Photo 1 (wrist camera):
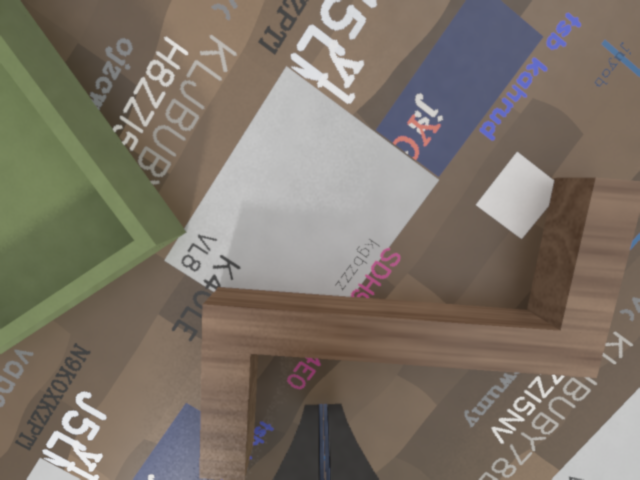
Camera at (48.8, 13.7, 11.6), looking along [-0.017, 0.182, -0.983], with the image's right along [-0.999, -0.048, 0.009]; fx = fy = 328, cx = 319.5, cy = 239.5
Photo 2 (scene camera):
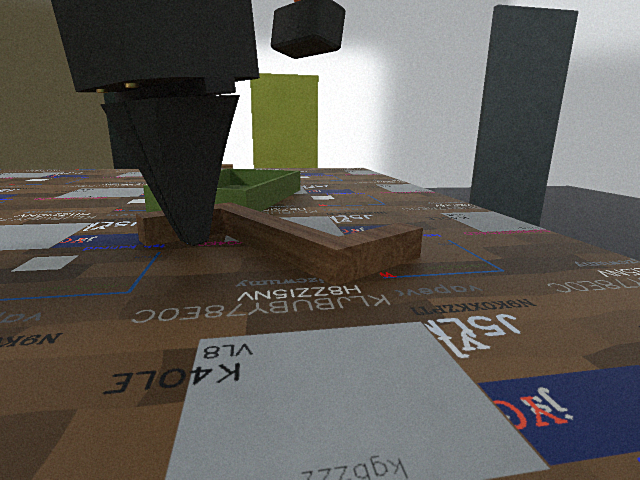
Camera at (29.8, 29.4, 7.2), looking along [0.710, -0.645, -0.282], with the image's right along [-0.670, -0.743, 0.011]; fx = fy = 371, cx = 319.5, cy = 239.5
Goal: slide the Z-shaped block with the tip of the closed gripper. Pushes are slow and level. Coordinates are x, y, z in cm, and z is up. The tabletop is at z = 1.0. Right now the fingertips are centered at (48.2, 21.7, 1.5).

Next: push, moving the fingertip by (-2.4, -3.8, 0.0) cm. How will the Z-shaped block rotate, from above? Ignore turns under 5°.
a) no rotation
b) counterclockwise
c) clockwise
a

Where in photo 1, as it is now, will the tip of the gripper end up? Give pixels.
(403, 314)

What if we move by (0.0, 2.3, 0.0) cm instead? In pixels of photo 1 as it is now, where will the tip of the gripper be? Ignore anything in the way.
(320, 470)
